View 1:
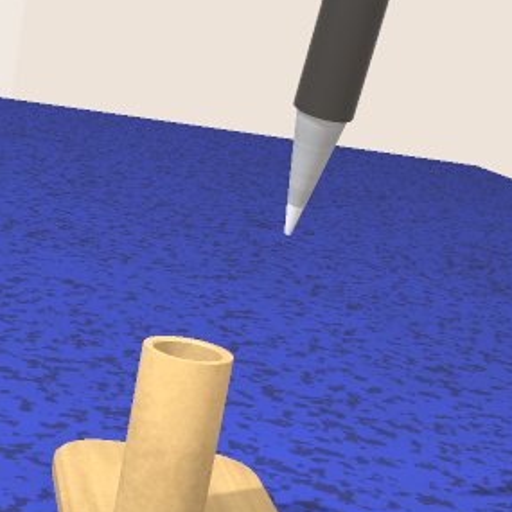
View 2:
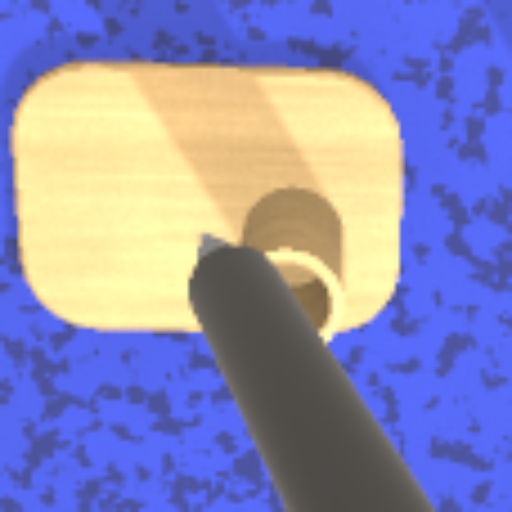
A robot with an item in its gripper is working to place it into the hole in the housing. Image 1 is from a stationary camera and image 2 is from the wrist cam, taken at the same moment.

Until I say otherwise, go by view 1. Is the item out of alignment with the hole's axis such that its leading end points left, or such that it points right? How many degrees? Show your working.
Leading end at (287, 233)
30 mm back along its center line: (334, 70)
If it were straight, that would be at (320, 62)
The difference has a component of 14.2 px right
At about 5.98 px/mm, that's 14.2 / 5.98 = 2.4 mm
Its back end leans asin(2.4 / 30) = 5° that way, so its leading end points left
Answer: Left, 5°
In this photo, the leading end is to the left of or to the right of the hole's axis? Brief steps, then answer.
Leading end at (287, 233), hole at (188, 349)
Gap along the axis ≈ 20.5 mm
Pushed straight in, it lands at (265, 345)
Its miss has a component of 74.9 px right
Scale that way ≈ 5.75 px/mm
Offset = 74.9 / 5.75 = 13.0 mm
Answer: Right
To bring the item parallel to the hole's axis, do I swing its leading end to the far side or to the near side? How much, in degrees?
Near side, 12°
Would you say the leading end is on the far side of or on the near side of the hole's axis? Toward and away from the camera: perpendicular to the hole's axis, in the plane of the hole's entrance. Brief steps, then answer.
View 1: leading end at (287, 233), hole at (188, 349)
View 2: leading end at (204, 236), hole at (287, 304)
Let g be the gap along the axis, d the offset away from view 1's camera, and s the offset to the right in view 1
s ≈ 13.0 mm
In view 1 it looks 23.0 mm out along the axis: 0.97 g + 0.26 d - 0.01 s = 23.0
In view 2 it looks -10.8 mm across the axis (right is positive): -0.99 d + 0.14 s = -10.8
Solving: g = 20.4 mm, d = 12.7 mm
Answer: Far side
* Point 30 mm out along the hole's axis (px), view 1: (220, 176)
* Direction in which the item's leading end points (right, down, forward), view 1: [-0.23, 0.88, 0.42]
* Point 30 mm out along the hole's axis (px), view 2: (279, 384)
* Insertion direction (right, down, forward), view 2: [-0.10, -0.42, 0.90]
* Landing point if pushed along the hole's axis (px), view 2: (216, 191)
